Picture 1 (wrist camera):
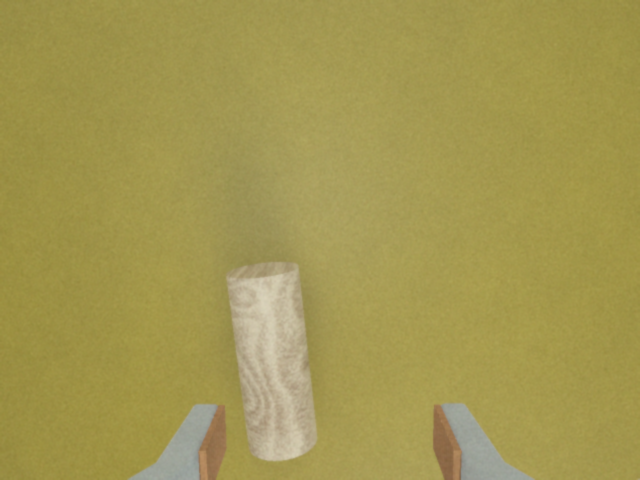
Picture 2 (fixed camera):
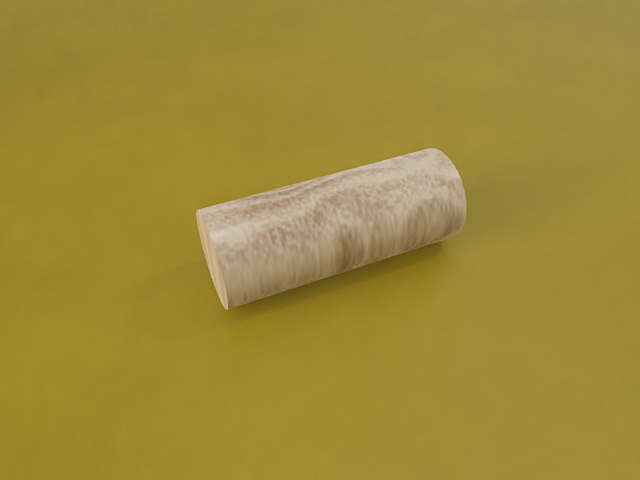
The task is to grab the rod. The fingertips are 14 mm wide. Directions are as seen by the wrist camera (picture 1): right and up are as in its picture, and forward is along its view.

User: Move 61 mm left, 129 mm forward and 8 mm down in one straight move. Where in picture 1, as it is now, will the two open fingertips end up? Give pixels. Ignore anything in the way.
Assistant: [157, 356] and [270, 356]

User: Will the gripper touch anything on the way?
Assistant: Yes.

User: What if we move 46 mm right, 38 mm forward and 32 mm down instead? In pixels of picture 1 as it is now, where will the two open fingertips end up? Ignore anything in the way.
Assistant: [366, 475] and [533, 475]

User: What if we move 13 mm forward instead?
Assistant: [233, 412] and [424, 411]

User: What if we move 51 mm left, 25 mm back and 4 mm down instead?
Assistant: [6, 476] and [251, 476]

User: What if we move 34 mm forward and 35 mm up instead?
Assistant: [243, 297] and [412, 296]
